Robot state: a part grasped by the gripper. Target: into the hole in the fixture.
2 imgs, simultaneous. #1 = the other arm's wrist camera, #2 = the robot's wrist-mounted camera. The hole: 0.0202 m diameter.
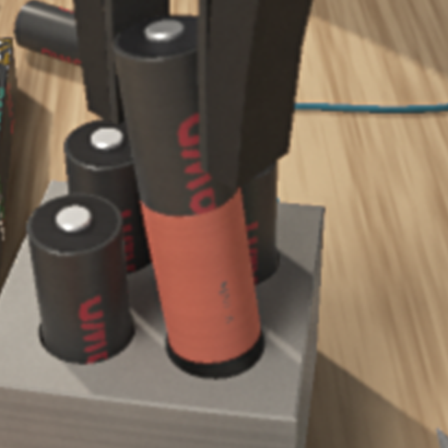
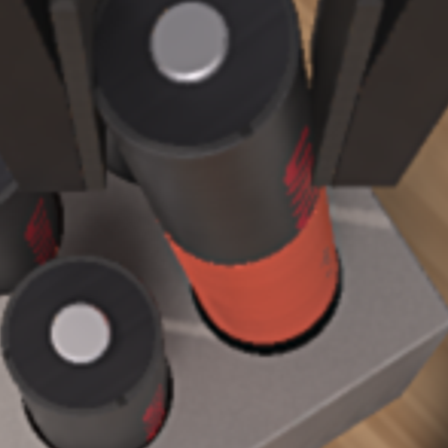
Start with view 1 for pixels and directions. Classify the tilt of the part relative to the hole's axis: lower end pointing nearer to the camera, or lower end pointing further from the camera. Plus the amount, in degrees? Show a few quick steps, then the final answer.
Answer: Lower end at [214, 333]
50 mm back along its center line: [177, 112]
If it were straight, that would be at [211, 125]
The difference has a component of 16.0 px further from the camera
At about 3.21 px/mm, that's 16.0 / 3.21 = 5.0 mm
Its top leans asin(5.0 / 50) = 6° that way, so its lower end points nearer to the camera
=> Nearer, 6°
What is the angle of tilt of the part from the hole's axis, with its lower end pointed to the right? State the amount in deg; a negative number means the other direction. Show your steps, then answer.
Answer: Lower end at [214, 333]
50 mm back along its center line: [177, 112]
If it were straight, that would be at [211, 125]
The difference has a component of 34.3 px to the left
At about 5.75 px/mm, that's 34.3 / 5.75 = 6.0 mm
Its top leans asin(6.0 / 50) = 7° that way, so its lower end points to the right
=> 7
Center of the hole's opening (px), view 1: [215, 343]
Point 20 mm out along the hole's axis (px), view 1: [213, 268]
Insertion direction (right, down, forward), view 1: [-0.08, 0.81, 0.57]
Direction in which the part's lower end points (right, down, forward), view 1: [0.06, 0.86, 0.51]
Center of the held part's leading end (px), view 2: [266, 273]
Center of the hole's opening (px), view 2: [266, 279]
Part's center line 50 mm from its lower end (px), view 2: [214, 118]
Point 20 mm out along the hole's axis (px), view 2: [276, 228]
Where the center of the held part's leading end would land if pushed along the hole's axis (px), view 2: [265, 278]
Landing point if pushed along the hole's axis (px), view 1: [215, 342]
